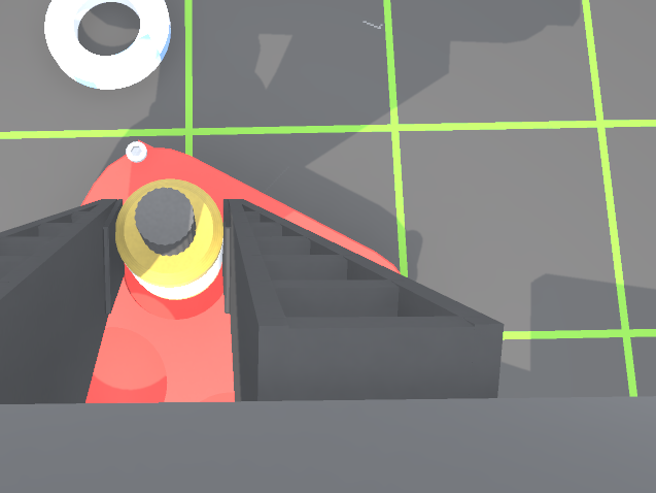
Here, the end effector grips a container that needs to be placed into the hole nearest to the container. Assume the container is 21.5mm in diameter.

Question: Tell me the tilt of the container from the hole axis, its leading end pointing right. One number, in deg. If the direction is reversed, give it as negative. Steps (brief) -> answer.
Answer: Leading end at (177, 254)
30 mm back along its center line: (168, 229)
If it were straight, that would be at (163, 234)
The difference has a component of 5.5 px right
At about 5.11 px/mm, that's 5.5 / 5.11 = 1.1 mm
Its back end leans asin(1.1 / 30) = 2° that way, so its leading end points left
Final answer: -2

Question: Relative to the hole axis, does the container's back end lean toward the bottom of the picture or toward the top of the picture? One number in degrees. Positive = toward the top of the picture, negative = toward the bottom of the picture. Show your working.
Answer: Leading end at (177, 254)
30 mm back along its center line: (168, 229)
If it were straight, that would be at (163, 234)
The difference has a component of 5.3 px toward the top of the picture
At about 5.06 px/mm, that's 5.3 / 5.06 = 1.0 mm
Its back end leans asin(1.0 / 30) = 2° that way, so its leading end points toward the bottom of the picture
Final answer: 2

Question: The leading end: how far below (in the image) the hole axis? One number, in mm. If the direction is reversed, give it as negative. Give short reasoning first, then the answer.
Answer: Leading end at (177, 254), hole at (176, 264)
Gap along the axis ≈ 1.3 mm
Pushed straight in, it lands at (177, 255)
Its miss has a component of 9.0 px toward the top of the picture
Scale that way ≈ 4.24 px/mm
Offset = 9.0 / 4.24 = 2.1 mm
Final answer: -2.1

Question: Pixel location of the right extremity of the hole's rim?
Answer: (231, 264)

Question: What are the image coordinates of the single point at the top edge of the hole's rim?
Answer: (178, 211)

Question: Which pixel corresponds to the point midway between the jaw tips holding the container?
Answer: (173, 237)

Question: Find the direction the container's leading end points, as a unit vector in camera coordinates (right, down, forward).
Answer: [-0.03, 0.24, 0.97]

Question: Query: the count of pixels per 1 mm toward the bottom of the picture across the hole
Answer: 4.2

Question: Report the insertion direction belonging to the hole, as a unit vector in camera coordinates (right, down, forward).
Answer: [0.00, 0.21, 0.98]
